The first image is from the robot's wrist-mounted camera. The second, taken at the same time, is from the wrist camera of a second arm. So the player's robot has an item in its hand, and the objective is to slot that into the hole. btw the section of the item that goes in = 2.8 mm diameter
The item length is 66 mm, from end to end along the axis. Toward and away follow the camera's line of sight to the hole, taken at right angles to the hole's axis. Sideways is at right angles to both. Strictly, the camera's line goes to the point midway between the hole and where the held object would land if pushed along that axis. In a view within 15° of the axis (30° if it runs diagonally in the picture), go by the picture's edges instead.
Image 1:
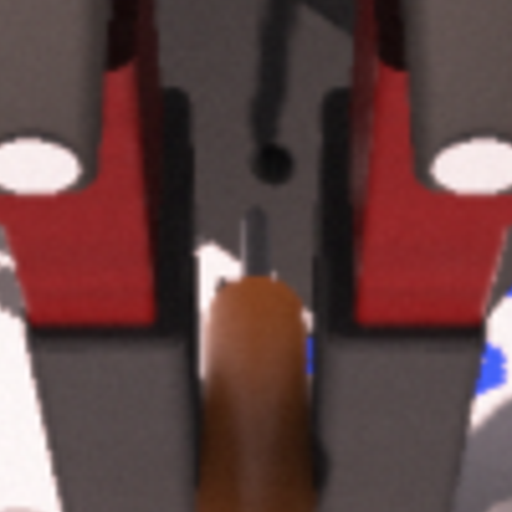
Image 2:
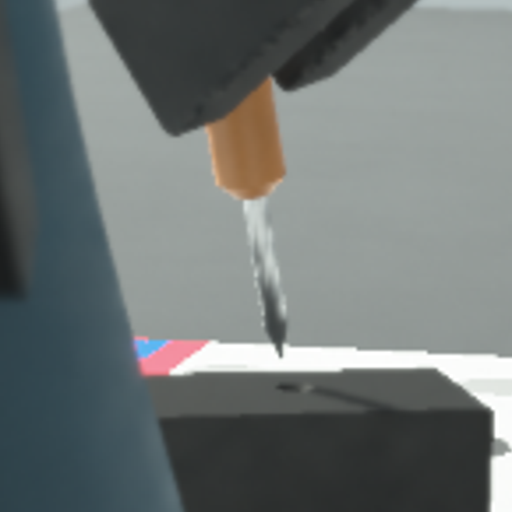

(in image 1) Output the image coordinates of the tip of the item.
[256, 206]

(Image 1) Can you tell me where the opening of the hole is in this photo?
[272, 163]

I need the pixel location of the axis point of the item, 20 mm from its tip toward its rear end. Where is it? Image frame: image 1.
[256, 306]

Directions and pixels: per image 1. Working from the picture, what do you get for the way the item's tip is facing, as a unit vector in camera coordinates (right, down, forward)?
[0.00, -0.52, 0.85]

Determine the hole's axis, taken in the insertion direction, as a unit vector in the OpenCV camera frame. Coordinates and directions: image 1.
[0.24, -0.51, 0.83]

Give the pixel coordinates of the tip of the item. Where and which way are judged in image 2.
[281, 358]

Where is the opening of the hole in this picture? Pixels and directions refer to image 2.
[294, 387]

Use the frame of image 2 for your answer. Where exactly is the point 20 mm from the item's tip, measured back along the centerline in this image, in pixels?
[254, 198]

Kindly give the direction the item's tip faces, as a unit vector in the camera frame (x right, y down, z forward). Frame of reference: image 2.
[0.13, 0.94, 0.30]

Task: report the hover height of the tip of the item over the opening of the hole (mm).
3

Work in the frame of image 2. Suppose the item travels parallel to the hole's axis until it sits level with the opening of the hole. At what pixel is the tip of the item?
[281, 382]

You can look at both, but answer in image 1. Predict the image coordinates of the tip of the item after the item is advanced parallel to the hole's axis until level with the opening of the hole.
[263, 193]

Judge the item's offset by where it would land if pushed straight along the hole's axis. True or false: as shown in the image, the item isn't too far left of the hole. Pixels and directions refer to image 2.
False

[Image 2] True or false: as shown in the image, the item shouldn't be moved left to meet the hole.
True

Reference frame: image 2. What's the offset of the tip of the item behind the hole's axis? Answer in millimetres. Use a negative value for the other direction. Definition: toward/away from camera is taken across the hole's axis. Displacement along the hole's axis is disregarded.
3

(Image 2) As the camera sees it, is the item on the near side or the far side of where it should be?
the far side

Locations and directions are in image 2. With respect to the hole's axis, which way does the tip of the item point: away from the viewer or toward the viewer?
away

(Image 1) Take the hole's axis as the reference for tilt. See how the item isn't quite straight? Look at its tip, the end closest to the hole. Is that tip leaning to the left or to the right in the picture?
Left
